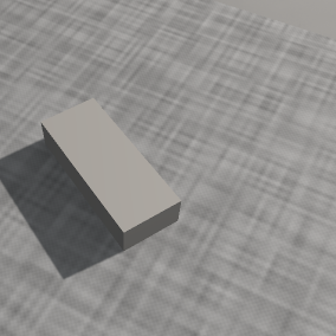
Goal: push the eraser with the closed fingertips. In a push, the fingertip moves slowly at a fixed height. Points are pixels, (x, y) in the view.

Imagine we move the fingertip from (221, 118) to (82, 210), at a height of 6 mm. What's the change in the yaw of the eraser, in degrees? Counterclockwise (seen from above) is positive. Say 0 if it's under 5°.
-39
